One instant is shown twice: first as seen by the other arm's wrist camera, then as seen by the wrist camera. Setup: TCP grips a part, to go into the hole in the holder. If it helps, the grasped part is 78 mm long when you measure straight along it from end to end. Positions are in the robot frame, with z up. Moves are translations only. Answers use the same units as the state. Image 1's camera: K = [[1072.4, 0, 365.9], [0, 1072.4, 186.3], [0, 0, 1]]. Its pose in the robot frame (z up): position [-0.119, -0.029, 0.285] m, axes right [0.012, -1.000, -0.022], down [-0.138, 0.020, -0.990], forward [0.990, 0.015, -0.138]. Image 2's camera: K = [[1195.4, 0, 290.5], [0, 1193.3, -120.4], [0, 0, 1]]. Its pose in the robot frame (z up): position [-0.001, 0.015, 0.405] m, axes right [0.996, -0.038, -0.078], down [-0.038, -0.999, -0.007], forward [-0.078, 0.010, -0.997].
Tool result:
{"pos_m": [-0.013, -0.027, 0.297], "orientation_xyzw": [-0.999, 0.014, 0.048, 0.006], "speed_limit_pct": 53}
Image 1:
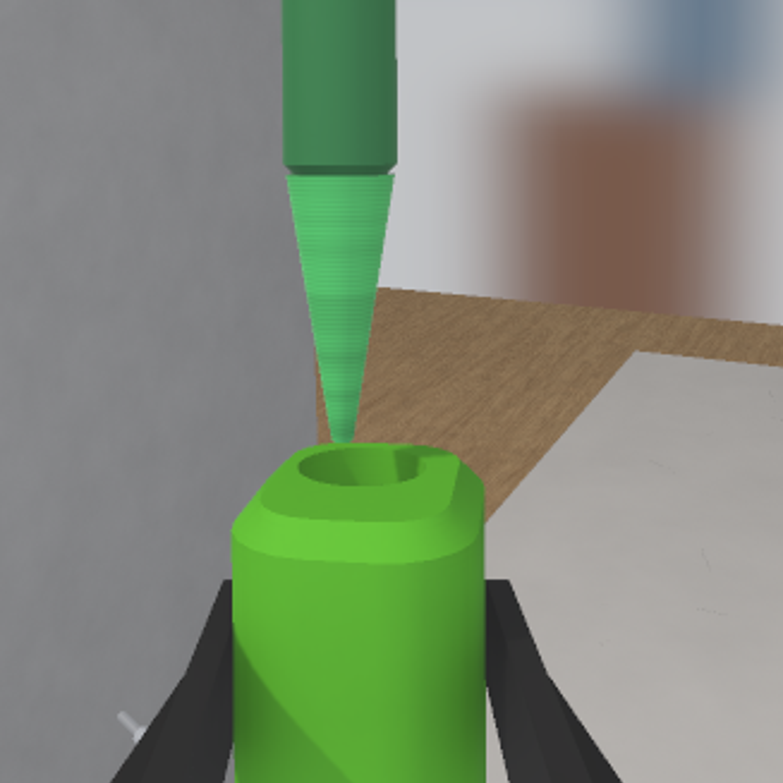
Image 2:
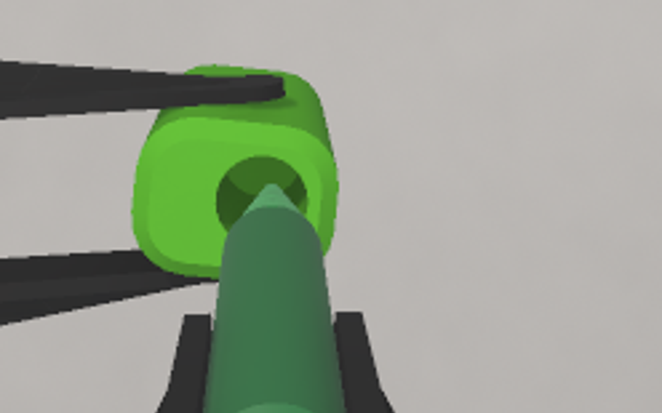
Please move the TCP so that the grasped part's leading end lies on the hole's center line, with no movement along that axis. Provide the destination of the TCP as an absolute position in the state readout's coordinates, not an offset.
[-0.014, -0.029, 0.297]
